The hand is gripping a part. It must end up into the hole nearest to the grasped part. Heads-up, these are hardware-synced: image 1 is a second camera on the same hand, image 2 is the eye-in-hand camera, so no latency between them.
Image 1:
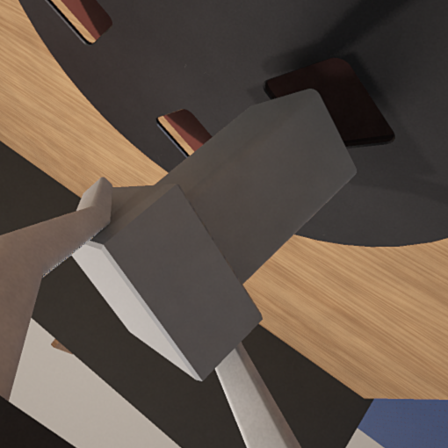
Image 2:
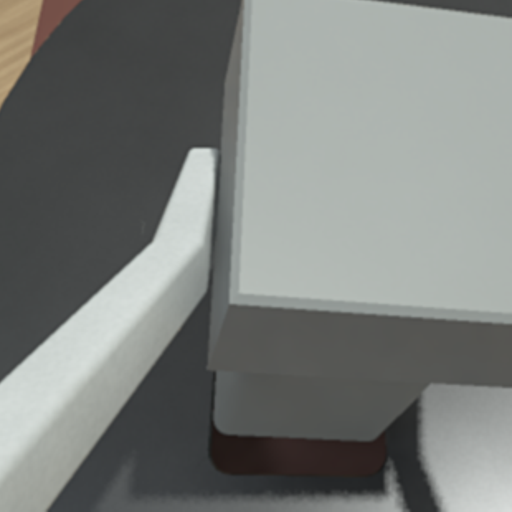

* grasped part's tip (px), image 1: (298, 138)
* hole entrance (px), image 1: (324, 110)
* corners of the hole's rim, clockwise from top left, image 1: (259, 83), (341, 55), (398, 141), (311, 151)
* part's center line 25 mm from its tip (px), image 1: (254, 177)
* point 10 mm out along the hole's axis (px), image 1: (310, 129)
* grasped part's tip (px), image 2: (299, 353)
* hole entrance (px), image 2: (299, 384)
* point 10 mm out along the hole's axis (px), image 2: (299, 371)
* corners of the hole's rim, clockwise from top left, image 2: (220, 302), (382, 304), (387, 474), (208, 472)
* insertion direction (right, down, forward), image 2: [0.00, 0.53, 0.85]
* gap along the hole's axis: 14.6 mm
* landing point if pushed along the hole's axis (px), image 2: (300, 374)
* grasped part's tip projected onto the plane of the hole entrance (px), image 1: (319, 111)
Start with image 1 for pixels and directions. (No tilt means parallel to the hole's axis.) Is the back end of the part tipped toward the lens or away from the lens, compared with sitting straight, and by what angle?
Toward the lens, 6°
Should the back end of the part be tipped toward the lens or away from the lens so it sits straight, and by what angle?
Away from the lens, 6°
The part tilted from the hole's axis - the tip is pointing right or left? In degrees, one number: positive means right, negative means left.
10
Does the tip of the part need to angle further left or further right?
Further left
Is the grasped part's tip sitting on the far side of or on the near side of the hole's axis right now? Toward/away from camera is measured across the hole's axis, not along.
far side
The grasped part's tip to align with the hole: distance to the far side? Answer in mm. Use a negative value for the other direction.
-2.0
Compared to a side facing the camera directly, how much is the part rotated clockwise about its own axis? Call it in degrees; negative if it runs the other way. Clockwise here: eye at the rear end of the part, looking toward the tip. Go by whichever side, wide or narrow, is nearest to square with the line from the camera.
24
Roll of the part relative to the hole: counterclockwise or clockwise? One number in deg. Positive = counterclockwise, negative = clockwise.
1
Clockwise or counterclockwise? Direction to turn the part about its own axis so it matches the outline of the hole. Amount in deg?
1° clockwise
